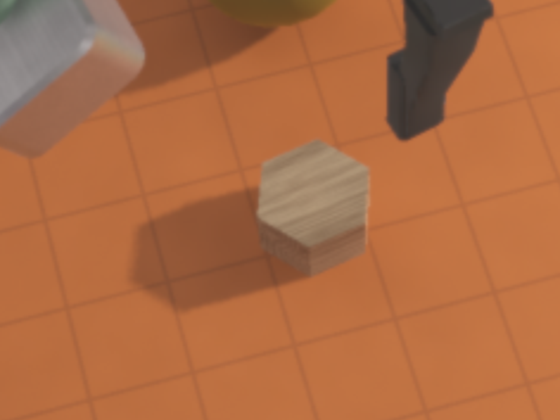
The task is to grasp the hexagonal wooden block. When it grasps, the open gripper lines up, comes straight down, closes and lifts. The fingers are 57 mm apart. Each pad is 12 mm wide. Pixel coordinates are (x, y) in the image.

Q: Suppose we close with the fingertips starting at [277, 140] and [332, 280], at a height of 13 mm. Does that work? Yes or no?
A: Yes
